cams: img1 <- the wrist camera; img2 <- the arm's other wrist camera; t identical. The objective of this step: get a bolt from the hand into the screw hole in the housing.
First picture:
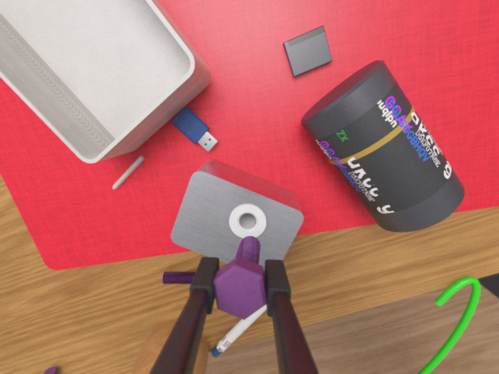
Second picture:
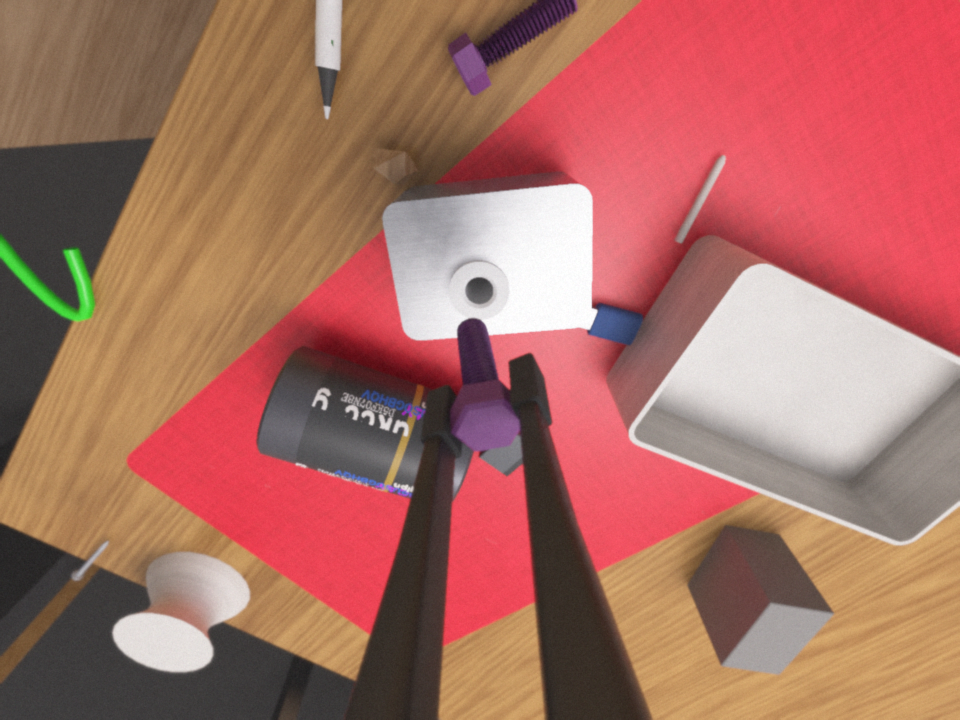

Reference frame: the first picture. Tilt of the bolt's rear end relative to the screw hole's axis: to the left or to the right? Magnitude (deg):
left, 3°
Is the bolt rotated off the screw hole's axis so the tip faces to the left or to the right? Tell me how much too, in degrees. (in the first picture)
right, 3°
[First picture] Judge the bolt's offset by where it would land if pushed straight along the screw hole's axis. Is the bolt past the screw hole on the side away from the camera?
No
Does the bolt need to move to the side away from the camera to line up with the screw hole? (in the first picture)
Yes
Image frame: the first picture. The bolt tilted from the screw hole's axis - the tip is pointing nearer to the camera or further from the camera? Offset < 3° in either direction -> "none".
further
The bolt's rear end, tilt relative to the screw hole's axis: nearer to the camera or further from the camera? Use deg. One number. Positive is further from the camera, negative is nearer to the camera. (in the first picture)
-11
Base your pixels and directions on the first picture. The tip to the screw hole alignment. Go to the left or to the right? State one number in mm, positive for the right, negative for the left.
-3
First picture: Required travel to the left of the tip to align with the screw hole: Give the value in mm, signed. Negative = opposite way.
+3
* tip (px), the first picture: (250, 245)
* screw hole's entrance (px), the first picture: (247, 222)
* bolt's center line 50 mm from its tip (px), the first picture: (239, 291)
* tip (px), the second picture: (471, 330)
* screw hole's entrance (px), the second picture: (479, 291)
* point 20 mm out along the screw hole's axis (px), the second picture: (478, 308)
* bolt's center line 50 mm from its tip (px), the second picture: (488, 424)
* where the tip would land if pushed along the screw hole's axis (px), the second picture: (474, 298)
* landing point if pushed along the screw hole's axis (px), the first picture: (252, 220)
